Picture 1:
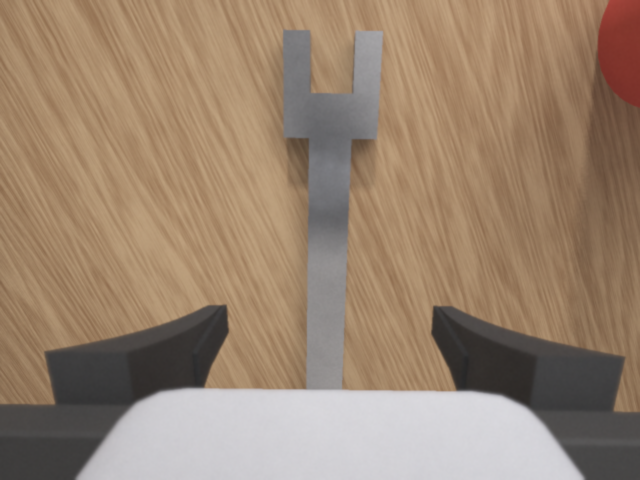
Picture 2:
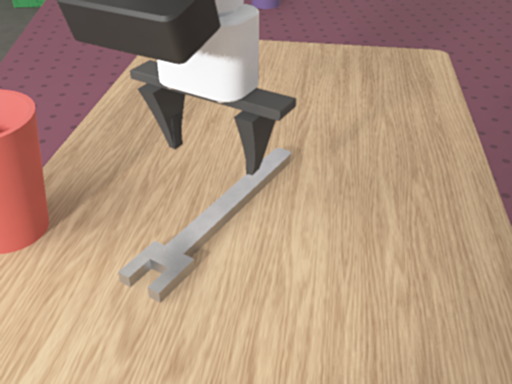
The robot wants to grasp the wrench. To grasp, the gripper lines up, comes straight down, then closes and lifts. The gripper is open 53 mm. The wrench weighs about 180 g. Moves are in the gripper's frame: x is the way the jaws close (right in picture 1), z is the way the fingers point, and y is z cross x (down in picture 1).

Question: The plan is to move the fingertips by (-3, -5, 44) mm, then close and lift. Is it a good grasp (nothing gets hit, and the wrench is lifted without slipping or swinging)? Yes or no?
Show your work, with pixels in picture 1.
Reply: Open fingertips: (251, 252) and (394, 252)
Their height above the table: 5 mm
Way in: clear.
The fingers overlap it by 3 mm from their tips.
Width at the pads: 13 mm
Once gripped, the pads press on it head-on.
Weight: about 180 g
Center of mass: (327, 261), 4 mm horizontally from the middle of where it's gripped
The pads can hold that.
Answer: Yes
